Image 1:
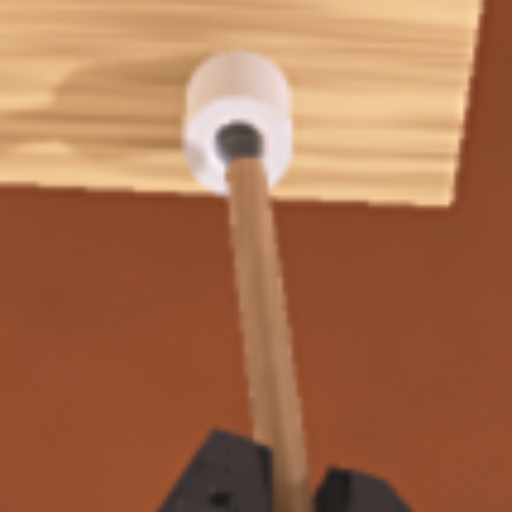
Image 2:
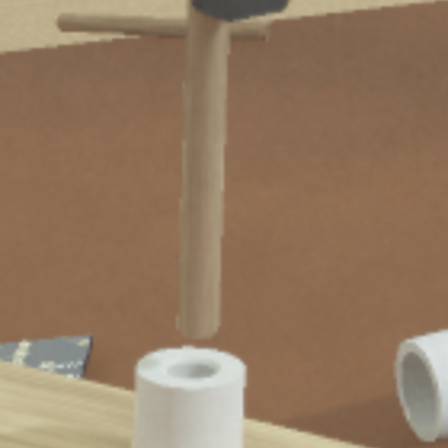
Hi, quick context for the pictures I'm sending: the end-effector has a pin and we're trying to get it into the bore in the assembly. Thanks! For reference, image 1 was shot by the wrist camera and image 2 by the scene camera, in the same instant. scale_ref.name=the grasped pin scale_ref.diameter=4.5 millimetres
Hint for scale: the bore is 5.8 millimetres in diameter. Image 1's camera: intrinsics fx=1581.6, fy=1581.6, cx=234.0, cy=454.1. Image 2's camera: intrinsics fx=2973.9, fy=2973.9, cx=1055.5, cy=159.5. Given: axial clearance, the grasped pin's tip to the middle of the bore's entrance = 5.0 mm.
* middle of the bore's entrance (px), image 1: (237, 147)
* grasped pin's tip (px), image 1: (245, 171)
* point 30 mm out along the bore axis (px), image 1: (237, 286)
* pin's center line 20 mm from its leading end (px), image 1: (260, 293)
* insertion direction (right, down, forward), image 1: [0.00, -0.60, 0.80]
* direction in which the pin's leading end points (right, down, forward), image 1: [-0.07, -0.74, 0.67]
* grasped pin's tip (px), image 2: (198, 330)
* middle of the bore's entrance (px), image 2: (191, 367)
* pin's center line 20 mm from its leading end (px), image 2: (202, 182)
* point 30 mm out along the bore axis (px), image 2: (202, 124)
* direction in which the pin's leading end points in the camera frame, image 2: [-0.16, 0.86, 0.48]
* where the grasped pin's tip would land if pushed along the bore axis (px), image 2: (196, 370)
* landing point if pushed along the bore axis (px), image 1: (245, 150)
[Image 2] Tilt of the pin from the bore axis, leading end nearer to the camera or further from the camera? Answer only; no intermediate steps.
further
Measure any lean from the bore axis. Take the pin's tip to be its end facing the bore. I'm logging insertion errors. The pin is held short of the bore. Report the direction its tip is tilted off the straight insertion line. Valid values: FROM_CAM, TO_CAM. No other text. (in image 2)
FROM_CAM
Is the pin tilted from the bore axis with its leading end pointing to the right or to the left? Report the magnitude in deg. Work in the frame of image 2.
1° right
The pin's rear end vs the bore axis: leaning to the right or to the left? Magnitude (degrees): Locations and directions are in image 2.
1° left
